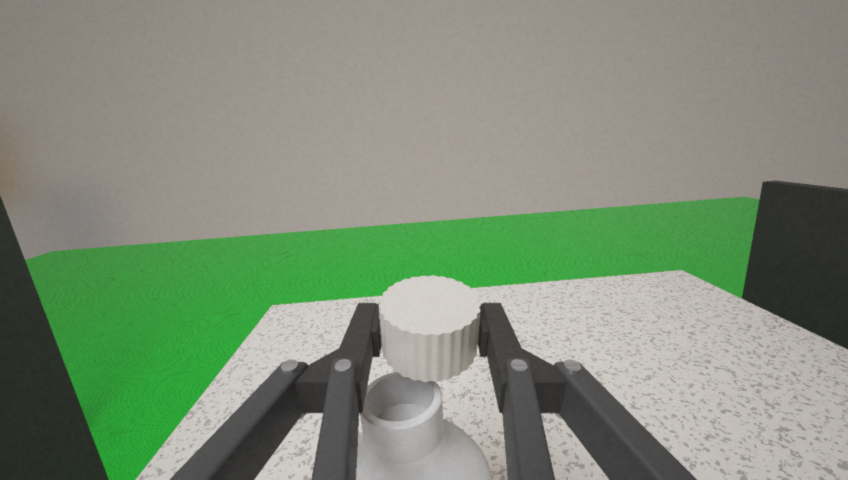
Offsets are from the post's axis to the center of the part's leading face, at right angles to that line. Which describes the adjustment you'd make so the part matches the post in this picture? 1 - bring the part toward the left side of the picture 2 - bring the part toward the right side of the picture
1

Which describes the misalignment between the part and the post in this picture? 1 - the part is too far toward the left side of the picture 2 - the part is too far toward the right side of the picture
2

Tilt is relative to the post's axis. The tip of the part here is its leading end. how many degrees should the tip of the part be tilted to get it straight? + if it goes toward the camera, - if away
+9°

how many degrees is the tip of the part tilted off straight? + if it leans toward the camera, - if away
-9°

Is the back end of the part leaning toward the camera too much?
Yes

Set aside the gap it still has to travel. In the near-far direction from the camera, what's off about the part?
It's too far from the camera.

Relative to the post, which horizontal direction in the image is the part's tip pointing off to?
Left
